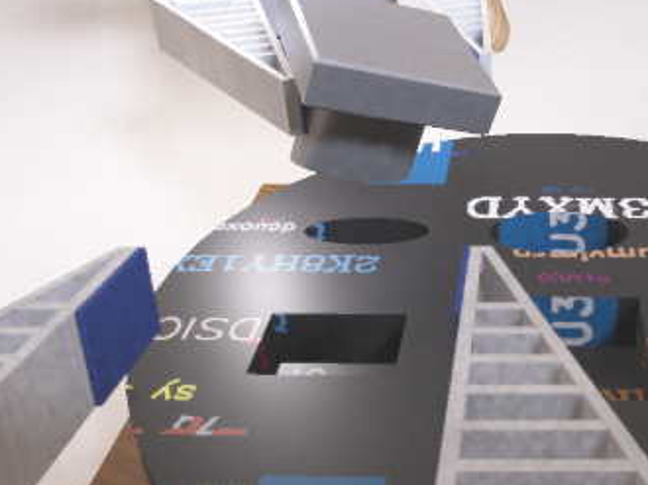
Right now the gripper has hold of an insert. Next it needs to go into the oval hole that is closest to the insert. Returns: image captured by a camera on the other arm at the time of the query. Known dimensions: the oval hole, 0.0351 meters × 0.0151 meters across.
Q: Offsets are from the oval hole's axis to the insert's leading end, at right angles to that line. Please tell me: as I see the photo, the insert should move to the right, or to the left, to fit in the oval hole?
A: To the right
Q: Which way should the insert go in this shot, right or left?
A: It should go right.
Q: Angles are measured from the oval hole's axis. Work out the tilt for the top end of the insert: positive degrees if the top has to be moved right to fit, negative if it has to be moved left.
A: -20°
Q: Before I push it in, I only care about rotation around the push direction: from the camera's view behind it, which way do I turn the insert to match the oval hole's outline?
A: Clockwise
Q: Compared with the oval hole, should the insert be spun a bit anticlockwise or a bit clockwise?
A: clockwise
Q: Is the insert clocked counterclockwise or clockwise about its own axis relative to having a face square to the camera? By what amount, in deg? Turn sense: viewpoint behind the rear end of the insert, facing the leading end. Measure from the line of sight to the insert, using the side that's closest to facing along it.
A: 20° counterclockwise
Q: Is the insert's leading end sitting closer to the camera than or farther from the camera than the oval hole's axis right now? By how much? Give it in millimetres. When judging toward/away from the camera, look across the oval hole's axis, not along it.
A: 5.6 mm farther
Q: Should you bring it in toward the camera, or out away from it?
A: In toward the camera
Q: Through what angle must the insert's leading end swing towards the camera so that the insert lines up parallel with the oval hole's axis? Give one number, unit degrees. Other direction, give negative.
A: 5
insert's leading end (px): x=350, y=166
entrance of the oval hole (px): x=366, y=230
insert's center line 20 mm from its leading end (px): x=369, y=103
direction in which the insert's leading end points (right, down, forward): [-0.35, 0.79, 0.50]
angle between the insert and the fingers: 98°
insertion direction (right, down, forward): [0.00, 0.85, 0.52]
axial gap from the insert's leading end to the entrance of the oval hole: 17.5 mm
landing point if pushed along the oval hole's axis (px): x=357, y=222
